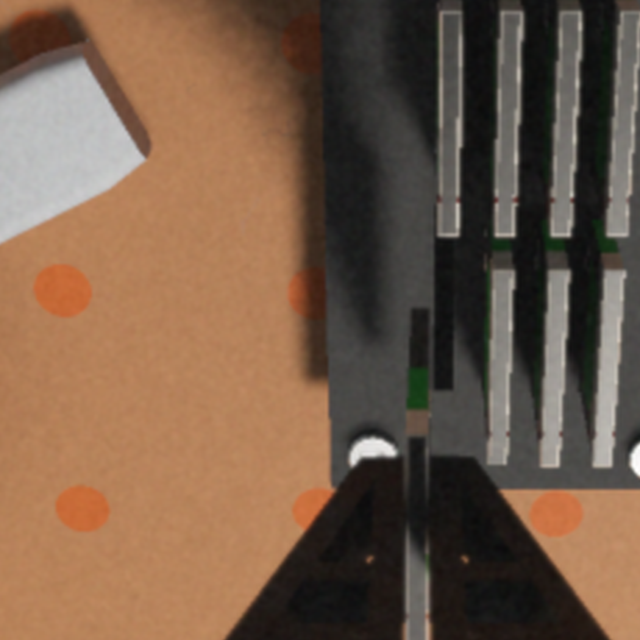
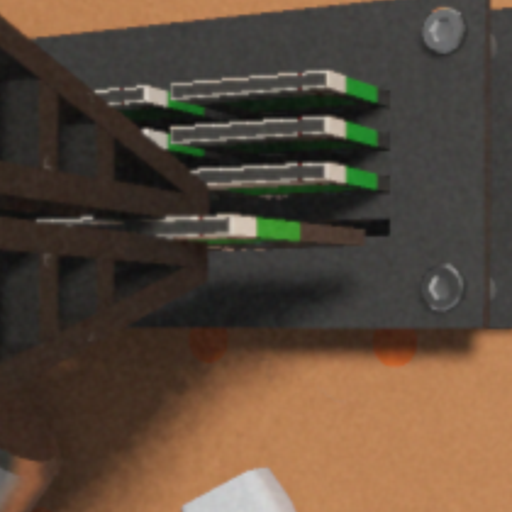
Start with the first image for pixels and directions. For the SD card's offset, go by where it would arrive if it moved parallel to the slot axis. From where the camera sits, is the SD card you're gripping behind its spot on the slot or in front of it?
Behind
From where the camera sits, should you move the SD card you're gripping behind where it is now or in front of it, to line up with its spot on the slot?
In front
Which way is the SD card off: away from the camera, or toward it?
away
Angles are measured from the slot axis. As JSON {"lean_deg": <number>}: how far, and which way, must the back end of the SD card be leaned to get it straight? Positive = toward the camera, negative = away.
{"lean_deg": -2}
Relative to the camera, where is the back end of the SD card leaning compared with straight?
Toward the camera
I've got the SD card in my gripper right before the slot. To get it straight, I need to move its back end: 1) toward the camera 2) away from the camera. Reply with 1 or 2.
2
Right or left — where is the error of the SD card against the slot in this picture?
Left
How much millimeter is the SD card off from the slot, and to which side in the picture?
3 mm to the left
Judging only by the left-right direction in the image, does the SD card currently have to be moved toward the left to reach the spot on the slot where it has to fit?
No
